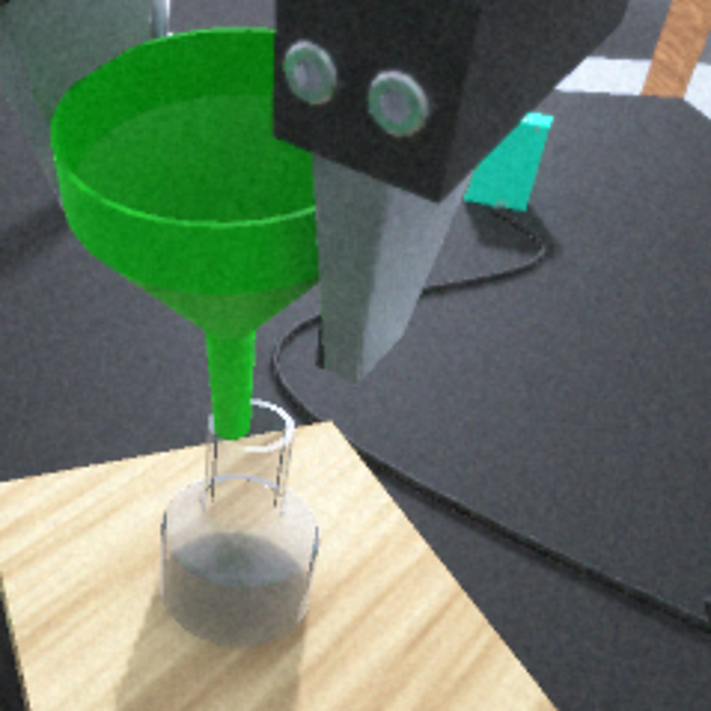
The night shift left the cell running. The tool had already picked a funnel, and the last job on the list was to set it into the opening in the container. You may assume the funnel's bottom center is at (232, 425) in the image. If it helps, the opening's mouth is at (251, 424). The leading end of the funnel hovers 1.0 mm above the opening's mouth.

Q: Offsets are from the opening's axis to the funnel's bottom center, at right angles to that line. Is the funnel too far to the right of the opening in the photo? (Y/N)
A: N
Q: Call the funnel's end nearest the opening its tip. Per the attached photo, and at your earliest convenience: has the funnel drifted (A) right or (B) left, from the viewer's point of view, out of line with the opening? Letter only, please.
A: B
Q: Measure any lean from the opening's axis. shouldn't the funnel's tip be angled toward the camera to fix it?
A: yes
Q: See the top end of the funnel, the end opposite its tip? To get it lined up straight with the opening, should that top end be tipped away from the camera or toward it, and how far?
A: Away from the camera, 15 degrees.
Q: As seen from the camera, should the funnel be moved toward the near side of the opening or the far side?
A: far
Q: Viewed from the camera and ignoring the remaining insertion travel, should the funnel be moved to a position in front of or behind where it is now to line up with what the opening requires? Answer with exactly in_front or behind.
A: behind
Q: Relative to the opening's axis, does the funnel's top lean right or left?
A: left
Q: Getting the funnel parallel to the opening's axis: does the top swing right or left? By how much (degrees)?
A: 4° right
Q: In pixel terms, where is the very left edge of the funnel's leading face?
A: (214, 424)
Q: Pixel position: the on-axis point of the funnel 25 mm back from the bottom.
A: (230, 330)
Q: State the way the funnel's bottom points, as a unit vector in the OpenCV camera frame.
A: [0.07, 0.63, 0.77]
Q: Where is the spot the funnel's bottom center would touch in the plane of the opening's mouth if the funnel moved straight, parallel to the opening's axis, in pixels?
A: (231, 430)
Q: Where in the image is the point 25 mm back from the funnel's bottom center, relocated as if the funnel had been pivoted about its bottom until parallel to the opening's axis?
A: (242, 307)
